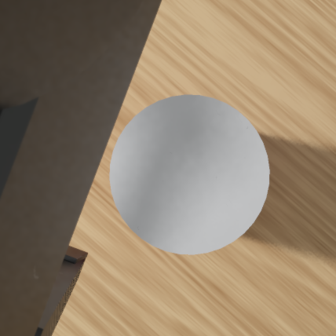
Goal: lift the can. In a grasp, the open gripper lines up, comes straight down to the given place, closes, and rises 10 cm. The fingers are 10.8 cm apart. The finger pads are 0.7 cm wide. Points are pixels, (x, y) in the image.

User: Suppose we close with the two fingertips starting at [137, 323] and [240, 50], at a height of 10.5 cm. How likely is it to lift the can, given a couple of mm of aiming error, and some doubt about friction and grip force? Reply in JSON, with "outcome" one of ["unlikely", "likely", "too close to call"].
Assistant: {"outcome": "likely"}
